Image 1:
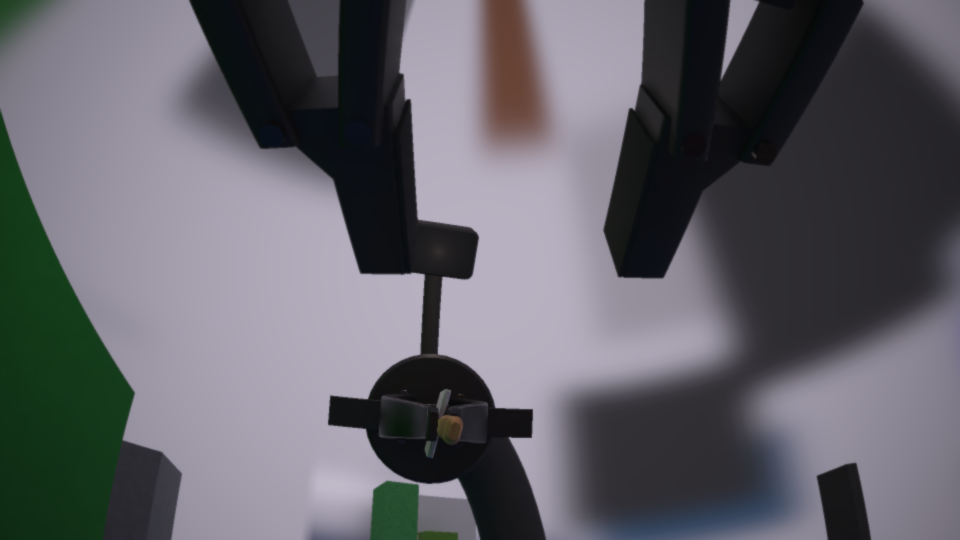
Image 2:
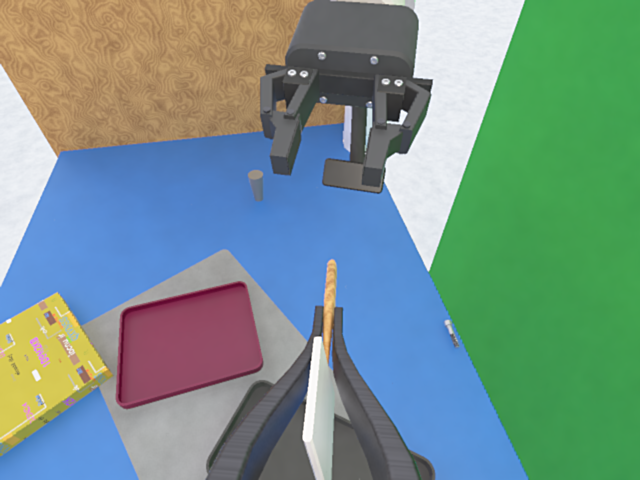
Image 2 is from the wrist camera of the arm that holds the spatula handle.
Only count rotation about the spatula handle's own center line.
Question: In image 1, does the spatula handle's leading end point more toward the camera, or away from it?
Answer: Toward
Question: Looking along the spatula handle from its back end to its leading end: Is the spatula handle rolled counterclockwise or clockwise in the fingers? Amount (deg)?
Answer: Counterclockwise, 12 degrees
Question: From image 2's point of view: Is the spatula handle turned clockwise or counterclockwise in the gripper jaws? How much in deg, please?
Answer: Counterclockwise, 12 degrees
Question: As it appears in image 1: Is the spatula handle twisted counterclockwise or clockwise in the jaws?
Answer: Clockwise
